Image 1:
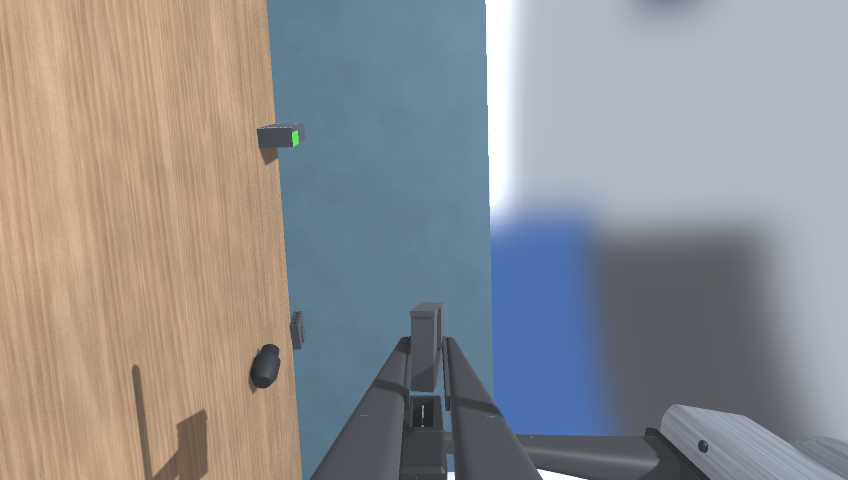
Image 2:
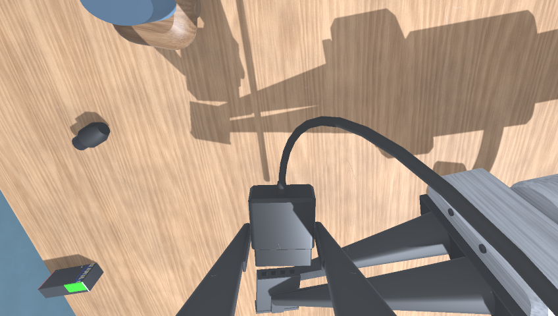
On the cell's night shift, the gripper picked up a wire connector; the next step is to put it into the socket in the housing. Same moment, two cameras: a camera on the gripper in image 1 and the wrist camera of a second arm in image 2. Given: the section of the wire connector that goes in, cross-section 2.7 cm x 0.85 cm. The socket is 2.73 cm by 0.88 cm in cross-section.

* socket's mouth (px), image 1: (422, 411)
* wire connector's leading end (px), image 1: (427, 381)
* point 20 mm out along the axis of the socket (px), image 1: (423, 360)
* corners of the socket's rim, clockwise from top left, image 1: (412, 397), (433, 398), (434, 427), (409, 426)
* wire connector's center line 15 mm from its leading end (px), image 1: (427, 343)
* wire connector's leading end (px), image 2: (278, 272)
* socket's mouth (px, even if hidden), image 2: (283, 257)
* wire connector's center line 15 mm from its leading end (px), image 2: (277, 290)
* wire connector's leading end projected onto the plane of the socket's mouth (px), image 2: (278, 259)
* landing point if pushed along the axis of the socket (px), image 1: (427, 408)
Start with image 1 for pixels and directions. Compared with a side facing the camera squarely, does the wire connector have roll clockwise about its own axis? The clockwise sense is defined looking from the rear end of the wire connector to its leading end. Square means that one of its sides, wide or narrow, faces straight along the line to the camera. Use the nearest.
yes
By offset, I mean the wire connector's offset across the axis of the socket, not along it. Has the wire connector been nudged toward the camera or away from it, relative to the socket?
Away from it
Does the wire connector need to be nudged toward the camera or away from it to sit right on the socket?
Toward it
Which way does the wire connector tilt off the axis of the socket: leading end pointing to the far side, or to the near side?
near side
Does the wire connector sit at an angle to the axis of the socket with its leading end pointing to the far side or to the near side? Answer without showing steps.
near side
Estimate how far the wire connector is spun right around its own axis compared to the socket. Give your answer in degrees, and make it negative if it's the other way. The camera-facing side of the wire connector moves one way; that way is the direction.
-8
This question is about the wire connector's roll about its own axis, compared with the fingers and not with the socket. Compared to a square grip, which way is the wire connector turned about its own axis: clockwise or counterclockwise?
clockwise
